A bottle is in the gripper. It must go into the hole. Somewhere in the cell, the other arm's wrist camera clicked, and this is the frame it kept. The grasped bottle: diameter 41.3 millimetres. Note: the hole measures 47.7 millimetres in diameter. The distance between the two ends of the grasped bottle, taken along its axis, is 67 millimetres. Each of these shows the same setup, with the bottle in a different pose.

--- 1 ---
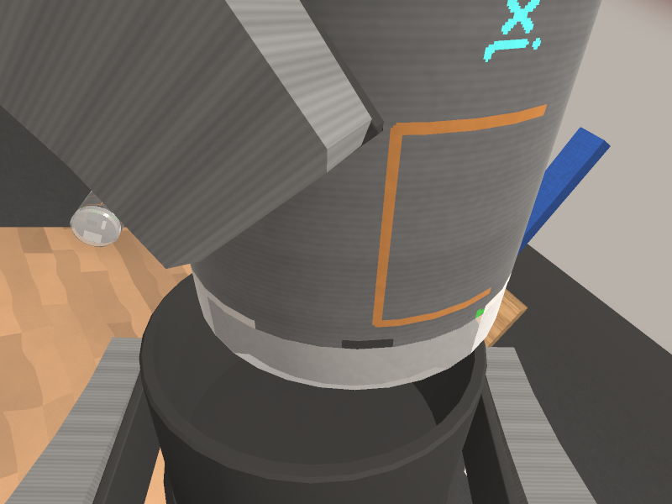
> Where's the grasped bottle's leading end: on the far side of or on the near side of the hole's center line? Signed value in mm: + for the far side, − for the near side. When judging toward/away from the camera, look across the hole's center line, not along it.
0.0
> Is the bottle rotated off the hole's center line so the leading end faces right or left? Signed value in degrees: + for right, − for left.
1.6
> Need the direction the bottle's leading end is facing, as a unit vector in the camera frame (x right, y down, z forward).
[-0.02, 0.82, 0.58]
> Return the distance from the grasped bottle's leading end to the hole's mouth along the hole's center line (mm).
7.9 mm

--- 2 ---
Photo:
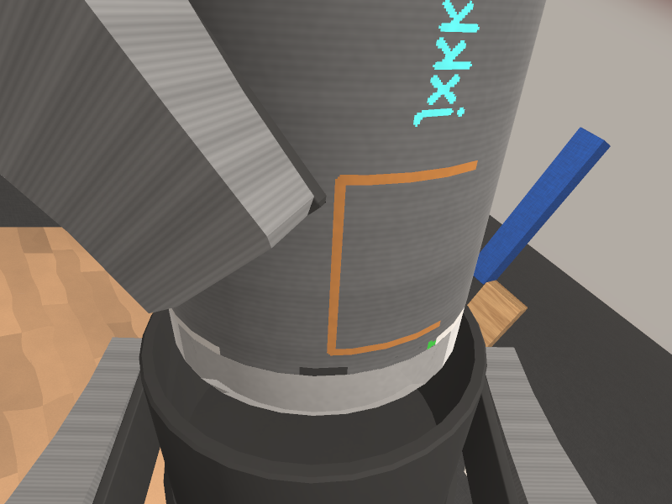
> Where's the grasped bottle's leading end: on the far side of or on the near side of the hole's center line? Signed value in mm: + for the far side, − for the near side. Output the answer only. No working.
0.0
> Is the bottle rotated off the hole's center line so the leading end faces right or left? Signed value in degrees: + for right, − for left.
0.0
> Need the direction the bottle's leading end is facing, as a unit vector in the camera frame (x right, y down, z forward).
[-0.05, 0.85, 0.52]
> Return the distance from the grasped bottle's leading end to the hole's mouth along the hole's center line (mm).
1.9 mm

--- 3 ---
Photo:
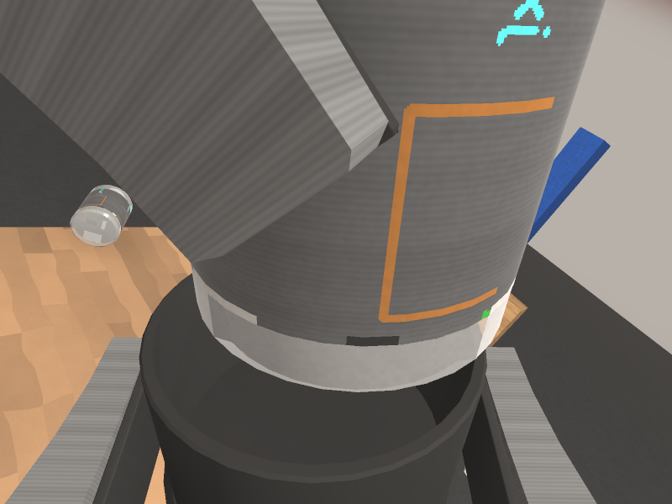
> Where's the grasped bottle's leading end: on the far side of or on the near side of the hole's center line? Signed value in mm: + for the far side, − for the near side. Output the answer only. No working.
-1.2
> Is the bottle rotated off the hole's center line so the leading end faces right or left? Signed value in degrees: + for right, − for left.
0.3
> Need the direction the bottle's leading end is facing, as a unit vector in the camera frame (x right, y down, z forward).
[-0.04, 0.85, 0.52]
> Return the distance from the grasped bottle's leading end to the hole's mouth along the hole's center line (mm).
7.4 mm
